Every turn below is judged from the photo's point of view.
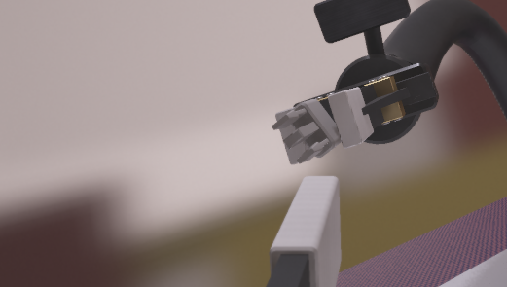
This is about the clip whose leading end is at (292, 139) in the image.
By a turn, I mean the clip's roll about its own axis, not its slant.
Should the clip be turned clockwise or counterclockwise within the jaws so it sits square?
Clockwise
